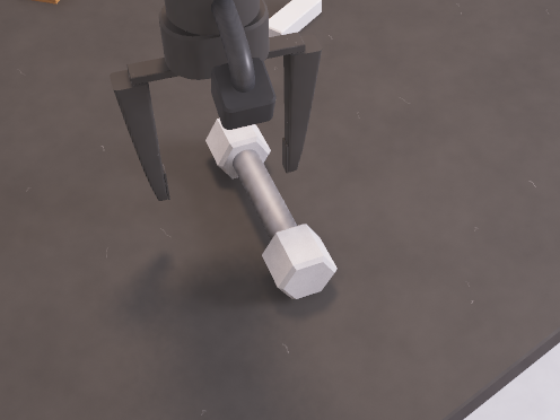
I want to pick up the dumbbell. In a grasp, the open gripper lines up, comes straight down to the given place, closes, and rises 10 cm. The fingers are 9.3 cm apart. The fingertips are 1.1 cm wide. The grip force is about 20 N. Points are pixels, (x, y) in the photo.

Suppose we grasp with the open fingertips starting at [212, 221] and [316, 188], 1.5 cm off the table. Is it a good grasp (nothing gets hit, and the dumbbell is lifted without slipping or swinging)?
Yes
